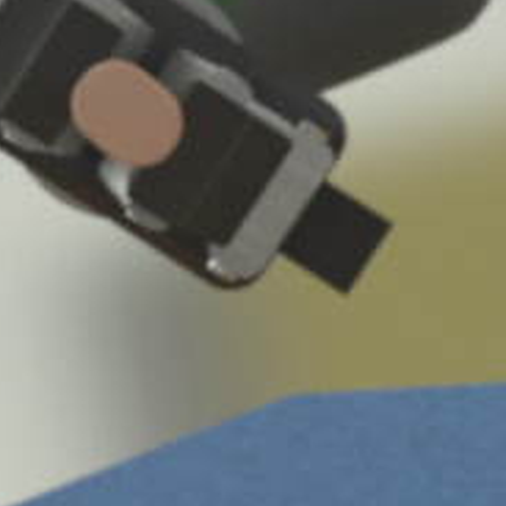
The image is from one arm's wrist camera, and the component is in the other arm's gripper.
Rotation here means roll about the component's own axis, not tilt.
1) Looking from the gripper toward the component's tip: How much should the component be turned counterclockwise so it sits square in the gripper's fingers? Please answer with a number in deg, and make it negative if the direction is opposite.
-7
